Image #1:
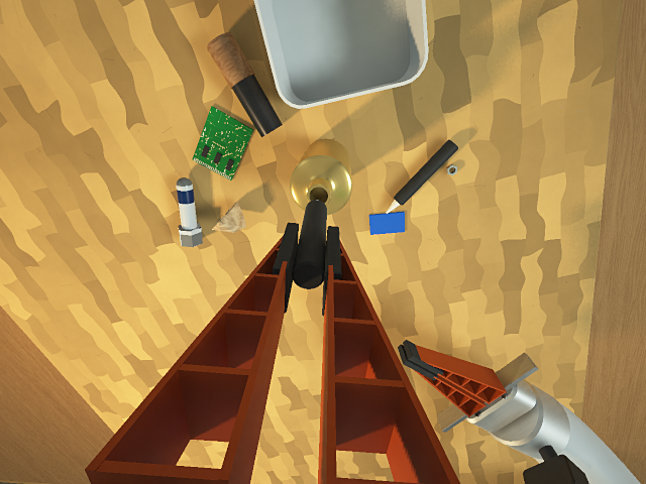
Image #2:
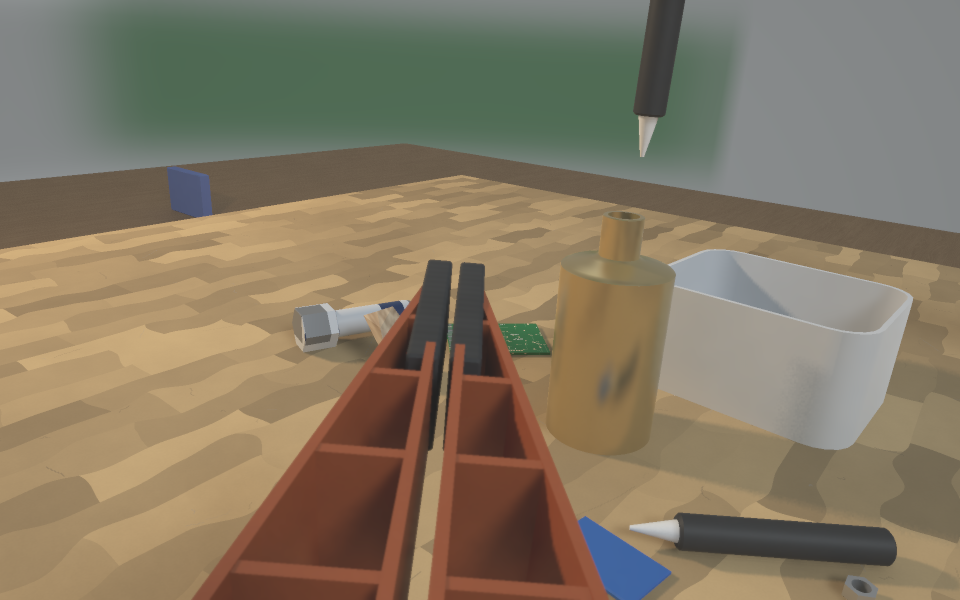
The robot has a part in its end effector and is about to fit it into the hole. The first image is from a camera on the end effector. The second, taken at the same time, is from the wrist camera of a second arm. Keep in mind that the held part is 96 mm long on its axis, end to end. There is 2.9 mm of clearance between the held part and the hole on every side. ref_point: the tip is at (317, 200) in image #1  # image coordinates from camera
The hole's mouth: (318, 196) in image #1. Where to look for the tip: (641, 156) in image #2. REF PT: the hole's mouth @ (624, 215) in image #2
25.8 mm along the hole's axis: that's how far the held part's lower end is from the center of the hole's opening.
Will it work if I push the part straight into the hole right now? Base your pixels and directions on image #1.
Not yet. Shift the part 5.5 mm farther from the camera. Then slide it straight in.
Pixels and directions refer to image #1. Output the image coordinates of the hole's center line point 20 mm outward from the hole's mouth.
(316, 205)
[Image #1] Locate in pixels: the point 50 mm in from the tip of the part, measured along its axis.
(313, 230)
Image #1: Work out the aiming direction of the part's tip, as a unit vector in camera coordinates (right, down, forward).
[0.03, -0.44, 0.90]
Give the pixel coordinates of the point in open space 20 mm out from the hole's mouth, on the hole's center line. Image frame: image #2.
(629, 170)
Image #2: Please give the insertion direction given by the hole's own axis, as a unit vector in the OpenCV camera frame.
[-0.05, 0.94, 0.34]
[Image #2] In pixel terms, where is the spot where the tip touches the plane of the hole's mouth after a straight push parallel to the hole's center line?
(634, 214)
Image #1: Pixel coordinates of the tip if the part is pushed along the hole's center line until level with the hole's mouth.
(320, 189)
